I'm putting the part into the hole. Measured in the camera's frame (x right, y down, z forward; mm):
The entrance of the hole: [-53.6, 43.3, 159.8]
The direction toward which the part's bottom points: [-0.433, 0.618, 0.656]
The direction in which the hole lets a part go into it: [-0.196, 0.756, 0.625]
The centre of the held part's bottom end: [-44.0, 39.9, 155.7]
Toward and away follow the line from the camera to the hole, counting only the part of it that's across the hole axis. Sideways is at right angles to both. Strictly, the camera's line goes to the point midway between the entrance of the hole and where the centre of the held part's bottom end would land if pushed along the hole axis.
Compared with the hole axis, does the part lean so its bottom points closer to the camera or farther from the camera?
Farther
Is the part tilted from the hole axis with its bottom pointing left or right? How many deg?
Left, 13°
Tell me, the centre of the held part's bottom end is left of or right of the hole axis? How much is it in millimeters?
Right, 8.0 mm
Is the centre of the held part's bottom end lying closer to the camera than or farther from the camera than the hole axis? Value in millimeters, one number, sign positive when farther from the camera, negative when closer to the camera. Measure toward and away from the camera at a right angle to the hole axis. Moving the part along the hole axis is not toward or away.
-2.8
